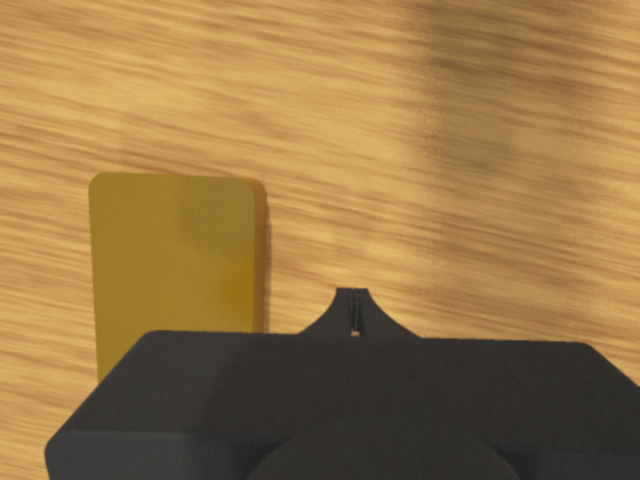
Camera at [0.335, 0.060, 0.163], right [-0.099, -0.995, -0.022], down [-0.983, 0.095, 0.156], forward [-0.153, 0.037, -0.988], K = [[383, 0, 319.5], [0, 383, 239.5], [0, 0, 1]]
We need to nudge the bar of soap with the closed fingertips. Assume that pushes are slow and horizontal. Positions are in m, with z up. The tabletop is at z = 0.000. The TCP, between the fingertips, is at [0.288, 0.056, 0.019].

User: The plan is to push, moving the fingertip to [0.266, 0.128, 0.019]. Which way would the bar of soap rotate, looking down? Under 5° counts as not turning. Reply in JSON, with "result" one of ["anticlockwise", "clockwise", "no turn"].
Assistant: {"result": "clockwise"}

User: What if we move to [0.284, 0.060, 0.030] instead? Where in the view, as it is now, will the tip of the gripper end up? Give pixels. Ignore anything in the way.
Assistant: [342, 323]

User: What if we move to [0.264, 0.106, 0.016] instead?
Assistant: [233, 365]

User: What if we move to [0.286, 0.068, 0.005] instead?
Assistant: [320, 297]

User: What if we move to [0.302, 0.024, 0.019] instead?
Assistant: [432, 257]
